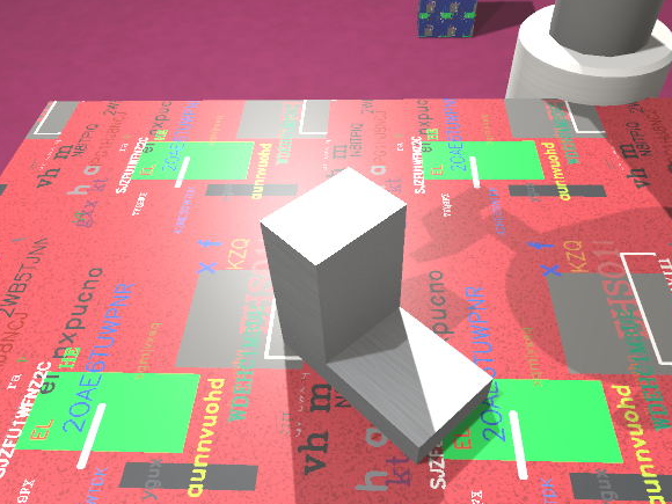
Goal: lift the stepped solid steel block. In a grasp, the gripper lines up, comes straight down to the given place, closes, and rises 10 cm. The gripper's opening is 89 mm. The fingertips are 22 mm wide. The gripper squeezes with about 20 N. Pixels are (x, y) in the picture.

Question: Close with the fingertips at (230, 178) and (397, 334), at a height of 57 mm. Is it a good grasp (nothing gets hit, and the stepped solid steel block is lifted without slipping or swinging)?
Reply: Yes.
